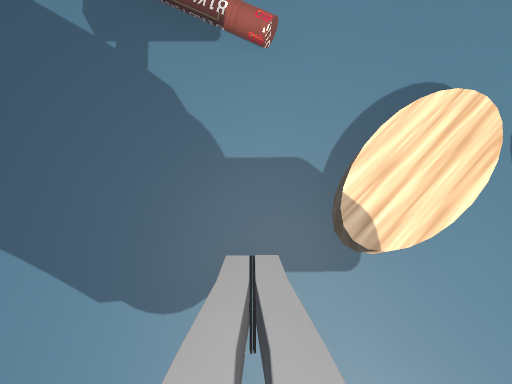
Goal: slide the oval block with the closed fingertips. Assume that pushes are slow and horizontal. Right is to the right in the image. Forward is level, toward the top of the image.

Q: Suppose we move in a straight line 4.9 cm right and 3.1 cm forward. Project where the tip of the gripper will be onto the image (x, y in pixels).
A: (363, 200)

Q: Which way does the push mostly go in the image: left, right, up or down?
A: right

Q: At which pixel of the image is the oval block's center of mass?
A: (416, 168)

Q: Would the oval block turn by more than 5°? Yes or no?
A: No
